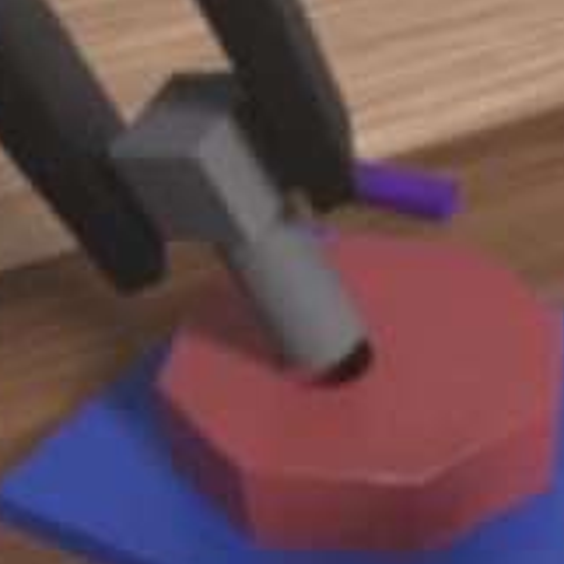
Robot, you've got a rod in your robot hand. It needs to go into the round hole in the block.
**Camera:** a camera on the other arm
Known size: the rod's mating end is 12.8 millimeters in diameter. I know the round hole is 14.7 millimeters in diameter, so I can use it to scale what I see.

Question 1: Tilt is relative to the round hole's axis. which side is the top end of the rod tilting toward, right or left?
left
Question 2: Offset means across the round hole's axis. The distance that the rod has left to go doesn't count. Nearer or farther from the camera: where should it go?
farther
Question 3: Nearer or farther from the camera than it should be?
nearer
